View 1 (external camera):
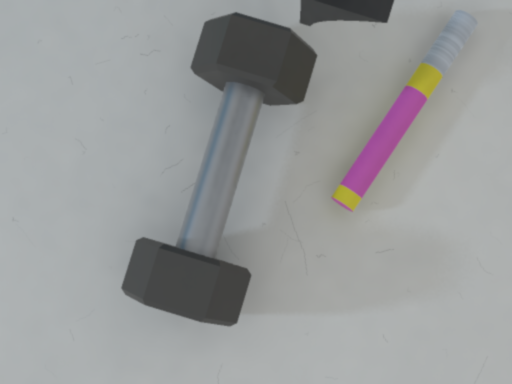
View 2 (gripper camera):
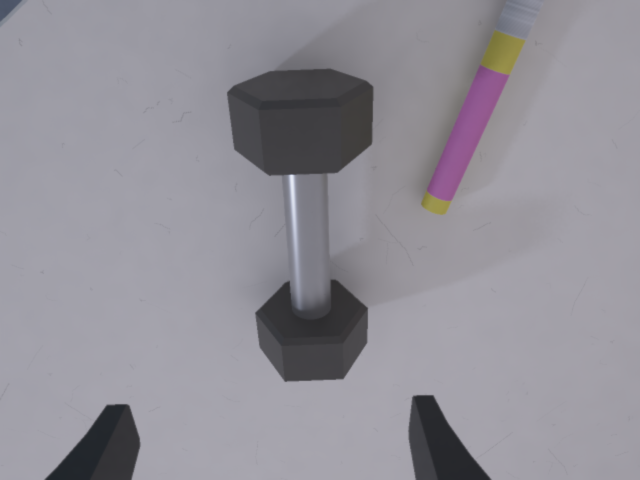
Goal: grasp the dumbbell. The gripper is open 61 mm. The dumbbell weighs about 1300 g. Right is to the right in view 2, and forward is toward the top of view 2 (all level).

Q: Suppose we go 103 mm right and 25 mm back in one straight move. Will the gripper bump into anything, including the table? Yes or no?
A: No
